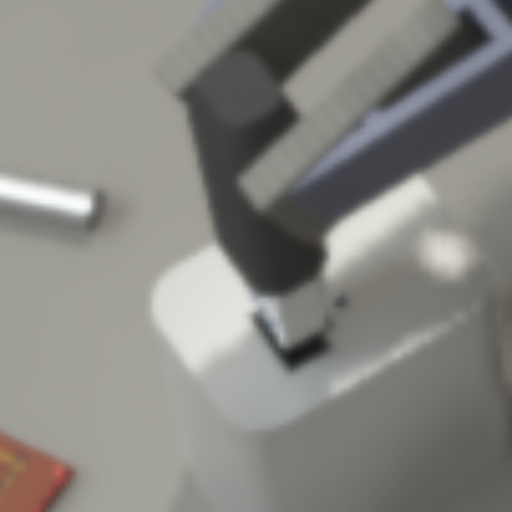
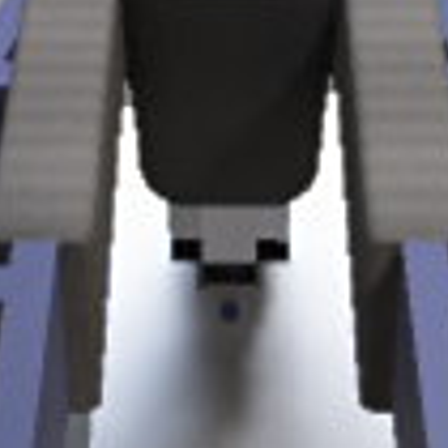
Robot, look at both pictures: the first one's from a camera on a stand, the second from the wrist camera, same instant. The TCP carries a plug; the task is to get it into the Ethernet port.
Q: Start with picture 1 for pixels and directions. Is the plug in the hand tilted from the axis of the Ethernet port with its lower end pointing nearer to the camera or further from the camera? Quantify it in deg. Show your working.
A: Lower end at (286, 310)
50 mm back along its center line: (240, 96)
If it were straight, that would be at (243, 95)
The difference has a component of 0.1 px nearer to the camera
At about 5.95 px/mm, that's 0.1 / 5.95 = 0.0 mm
Its back end leans asin(0.0 / 50) = 0° that way
Final answer: 0°
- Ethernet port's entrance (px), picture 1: (290, 332)
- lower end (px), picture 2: (228, 207)
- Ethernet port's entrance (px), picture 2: (229, 228)
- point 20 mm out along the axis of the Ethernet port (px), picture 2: (229, 147)
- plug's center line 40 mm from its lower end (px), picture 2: (230, 13)
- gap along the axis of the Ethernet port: 5.6 mm
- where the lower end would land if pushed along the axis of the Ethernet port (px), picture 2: (228, 228)
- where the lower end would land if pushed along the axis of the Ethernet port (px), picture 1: (290, 332)
